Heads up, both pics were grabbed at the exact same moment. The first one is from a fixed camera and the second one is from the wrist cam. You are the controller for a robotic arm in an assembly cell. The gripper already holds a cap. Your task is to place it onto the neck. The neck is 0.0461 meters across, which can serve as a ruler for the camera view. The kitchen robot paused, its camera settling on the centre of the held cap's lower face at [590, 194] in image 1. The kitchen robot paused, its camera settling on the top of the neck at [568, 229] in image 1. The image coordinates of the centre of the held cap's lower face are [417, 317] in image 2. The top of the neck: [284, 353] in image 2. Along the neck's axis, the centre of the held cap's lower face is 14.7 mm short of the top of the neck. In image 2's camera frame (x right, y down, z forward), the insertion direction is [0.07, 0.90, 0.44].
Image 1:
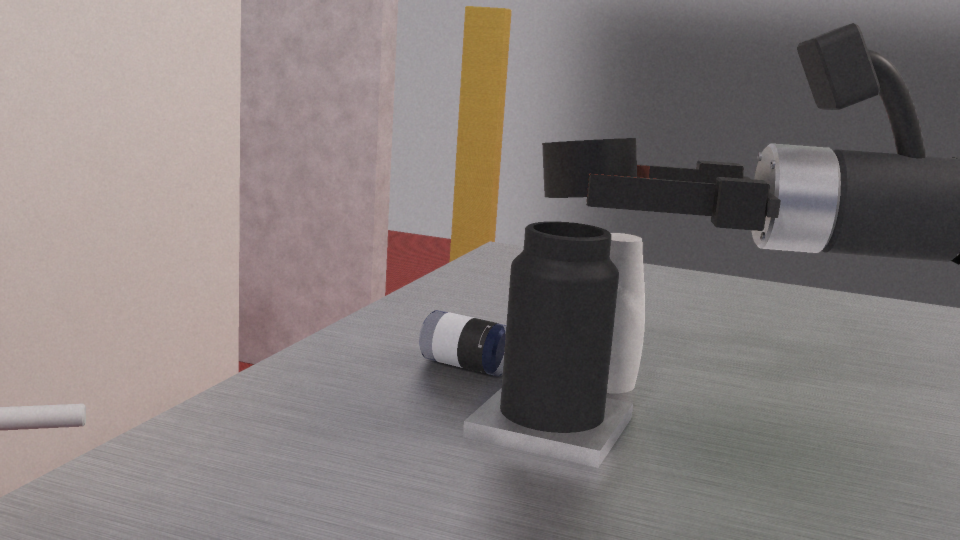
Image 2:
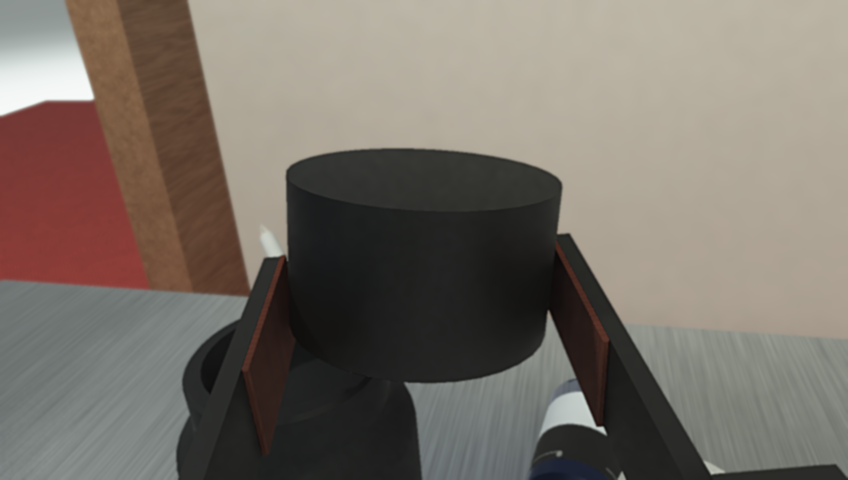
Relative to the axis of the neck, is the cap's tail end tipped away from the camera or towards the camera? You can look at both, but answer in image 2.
Away
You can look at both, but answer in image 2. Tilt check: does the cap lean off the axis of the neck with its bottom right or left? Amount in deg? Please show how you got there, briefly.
Bottom at [417, 317]
30 mm back along its center line: [424, 174]
If it were straight, that would be at [406, 180]
The difference has a component of 21.4 px right
At about 5.27 px/mm, that's 21.4 / 5.27 = 4.1 mm
Its tail end leans asin(4.1 / 30) = 8° that way, so its bottom points left
Answer: 8° left
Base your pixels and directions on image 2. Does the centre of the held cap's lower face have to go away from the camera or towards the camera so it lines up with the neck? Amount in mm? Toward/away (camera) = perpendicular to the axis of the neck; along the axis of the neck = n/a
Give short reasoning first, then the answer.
Image 2: bottom at [417, 317], neck at [284, 353]
Image 1: bottom at [590, 194], neck at [568, 229]
Let g be the gap along the axis, d the offset away from image 2's camera, and s the offset to the right in image 2
s ≈ 29.6 mm
In image 2 it looks 1.2 mm out along the axis: 0.83 g + 0.56 d - 0.07 s = 1.2
In image 1 it looks 10.7 mm across the axis (right is positive): -0.98 d - 0.17 s = 10.7
Solving: g = 14.8 mm, d = -16.1 mm
Answer: 16.1 mm away
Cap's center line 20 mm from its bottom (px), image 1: [589, 159]
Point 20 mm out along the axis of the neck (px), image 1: [571, 192]
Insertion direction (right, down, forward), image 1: [-0.07, 0.97, 0.24]
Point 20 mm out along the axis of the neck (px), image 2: [269, 279]
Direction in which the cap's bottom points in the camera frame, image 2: [-0.05, 0.95, 0.32]
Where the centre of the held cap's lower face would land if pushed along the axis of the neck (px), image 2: [422, 374]
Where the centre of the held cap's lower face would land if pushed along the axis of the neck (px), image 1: [588, 220]
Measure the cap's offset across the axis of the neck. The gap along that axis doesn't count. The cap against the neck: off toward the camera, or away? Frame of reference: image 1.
away
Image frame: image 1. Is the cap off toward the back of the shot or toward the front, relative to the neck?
Toward the back
